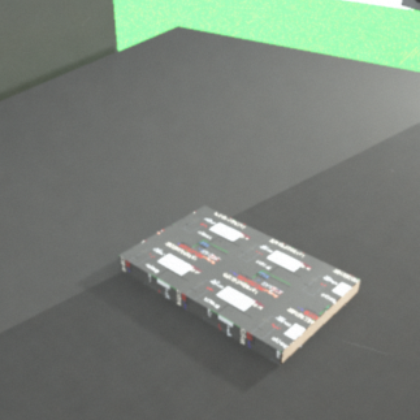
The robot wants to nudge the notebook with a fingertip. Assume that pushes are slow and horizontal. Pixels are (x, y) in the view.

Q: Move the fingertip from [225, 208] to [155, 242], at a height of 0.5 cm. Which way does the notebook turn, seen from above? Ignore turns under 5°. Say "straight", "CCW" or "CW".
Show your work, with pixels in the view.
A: In the view, it goes mostly left.
The center of mass is at [236, 274].
The push's line passes above the center of mass.
Pushing left, above the center of mass, turns it counterclockwise.
Answer: CCW
